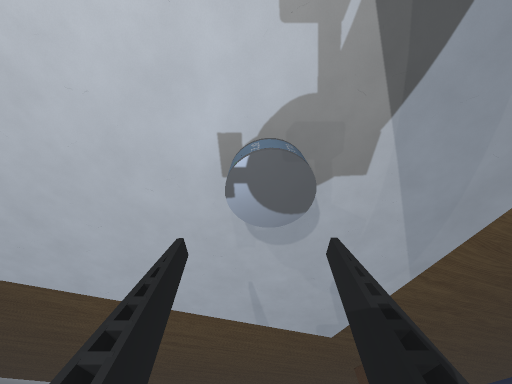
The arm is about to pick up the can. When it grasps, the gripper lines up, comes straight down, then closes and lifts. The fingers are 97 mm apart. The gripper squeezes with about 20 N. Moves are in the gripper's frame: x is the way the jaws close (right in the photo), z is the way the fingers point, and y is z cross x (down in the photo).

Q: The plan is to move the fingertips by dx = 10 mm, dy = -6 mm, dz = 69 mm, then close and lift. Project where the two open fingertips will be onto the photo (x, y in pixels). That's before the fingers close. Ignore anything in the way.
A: [217, 187] and [315, 186]

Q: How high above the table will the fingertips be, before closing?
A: 23 mm

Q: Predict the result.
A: It's held firmly, and lifts cleanly.
